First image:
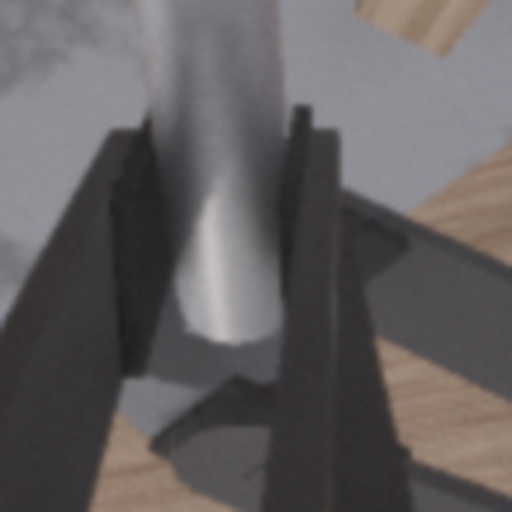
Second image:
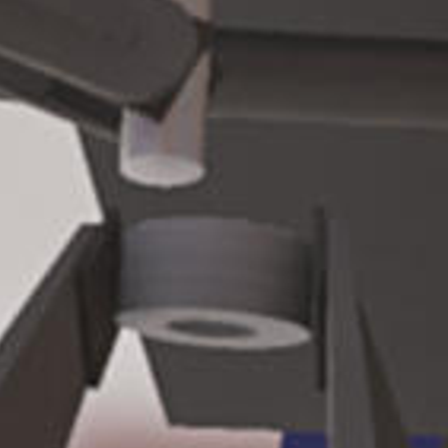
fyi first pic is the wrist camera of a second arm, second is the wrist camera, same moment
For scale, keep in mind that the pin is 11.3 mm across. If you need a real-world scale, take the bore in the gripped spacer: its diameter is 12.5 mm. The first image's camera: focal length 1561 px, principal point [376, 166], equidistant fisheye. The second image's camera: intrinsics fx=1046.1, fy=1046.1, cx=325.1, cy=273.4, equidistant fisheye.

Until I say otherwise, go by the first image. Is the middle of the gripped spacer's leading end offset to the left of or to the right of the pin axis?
left

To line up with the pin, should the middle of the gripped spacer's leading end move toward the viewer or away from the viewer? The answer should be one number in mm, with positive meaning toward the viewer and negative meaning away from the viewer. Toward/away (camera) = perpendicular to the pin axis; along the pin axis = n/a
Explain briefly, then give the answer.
The first image: leading end at [217, 289], pin at [238, 294]
The second image: leading end at [219, 245], pin at [161, 170]
Let g be the gap along the axis, d the offset away from the first image's camera, and s the offset to the right in the first image
s ≈ -2.0 mm
In the first image it looks -0.7 mm out along the axis: 0.61 g - 0.79 d - 0.01 s = -0.7
In the second image it looks 9.6 mm out along the axis: 0.93 g - 0.36 s = 9.6
Solving: g = 9.5 mm, d = 8.3 mm
Answer: 8.3
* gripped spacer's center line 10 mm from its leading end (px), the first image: [221, 350]
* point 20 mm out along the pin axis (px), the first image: [251, 409]
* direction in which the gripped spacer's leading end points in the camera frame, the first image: [0.03, -0.71, -0.70]
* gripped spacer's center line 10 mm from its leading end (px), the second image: [213, 317]
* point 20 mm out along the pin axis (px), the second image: [155, 314]
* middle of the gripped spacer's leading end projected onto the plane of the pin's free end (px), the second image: [221, 178]
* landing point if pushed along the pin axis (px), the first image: [210, 230]

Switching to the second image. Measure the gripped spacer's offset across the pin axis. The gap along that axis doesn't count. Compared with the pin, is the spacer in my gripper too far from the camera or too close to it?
It's too far from the camera.

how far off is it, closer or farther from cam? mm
farther, 2.2 mm
